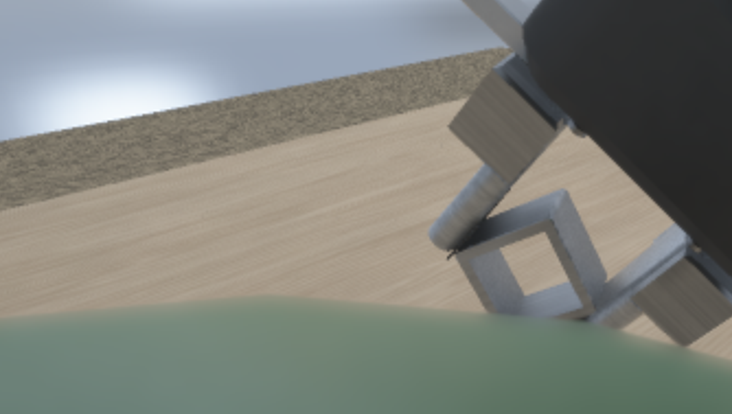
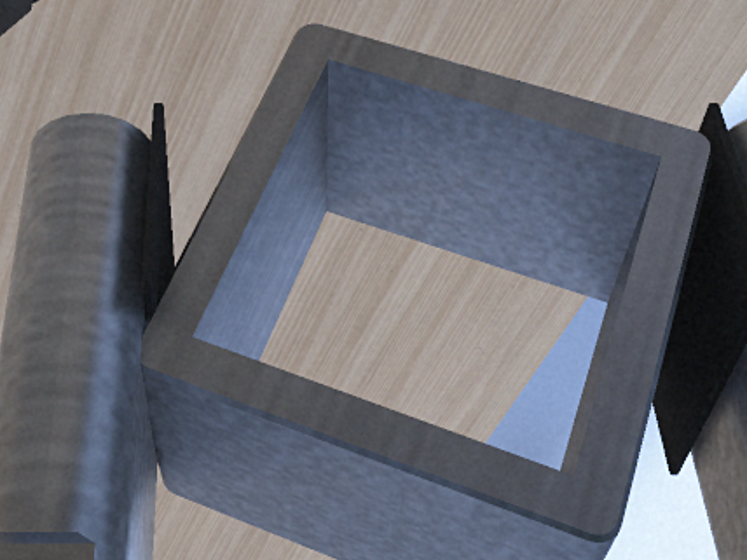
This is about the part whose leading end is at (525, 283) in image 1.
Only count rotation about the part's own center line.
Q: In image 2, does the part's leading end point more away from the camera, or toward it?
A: Toward
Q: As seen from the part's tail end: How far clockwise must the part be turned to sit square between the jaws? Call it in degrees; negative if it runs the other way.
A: 23
